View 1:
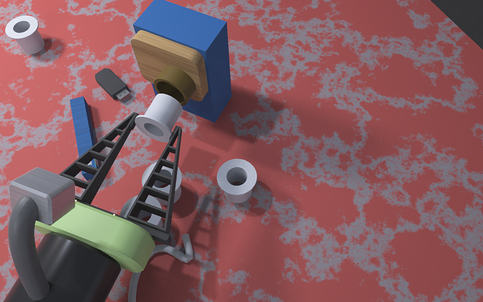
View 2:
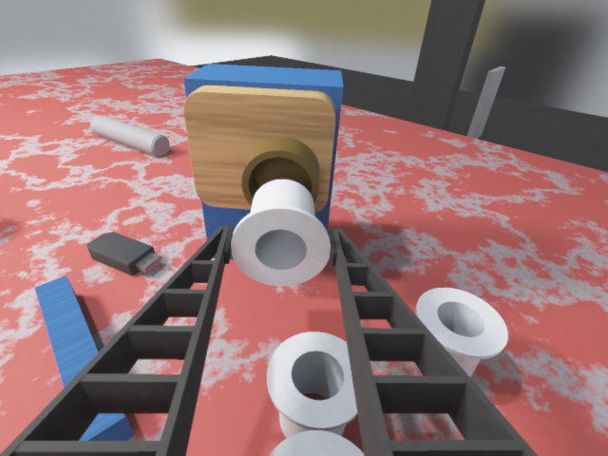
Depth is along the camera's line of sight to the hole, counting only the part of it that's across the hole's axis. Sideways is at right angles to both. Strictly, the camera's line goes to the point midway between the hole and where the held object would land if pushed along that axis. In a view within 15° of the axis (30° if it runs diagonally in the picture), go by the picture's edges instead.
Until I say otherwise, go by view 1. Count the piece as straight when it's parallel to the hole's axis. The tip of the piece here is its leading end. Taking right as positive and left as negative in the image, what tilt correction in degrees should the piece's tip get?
4°
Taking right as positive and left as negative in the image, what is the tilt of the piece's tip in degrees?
-4°
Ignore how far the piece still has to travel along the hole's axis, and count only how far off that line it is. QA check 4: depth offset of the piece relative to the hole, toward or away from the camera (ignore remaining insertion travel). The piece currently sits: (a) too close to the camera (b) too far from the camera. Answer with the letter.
b
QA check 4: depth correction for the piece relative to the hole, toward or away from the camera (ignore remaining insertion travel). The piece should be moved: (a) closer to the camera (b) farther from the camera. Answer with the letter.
a
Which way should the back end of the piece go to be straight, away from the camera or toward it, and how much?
Away from the camera, 2 degrees.
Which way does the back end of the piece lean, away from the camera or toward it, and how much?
Toward the camera, 2 degrees.
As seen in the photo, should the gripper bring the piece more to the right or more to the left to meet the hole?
It should bring it more to the left.
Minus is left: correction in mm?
-4.9 mm
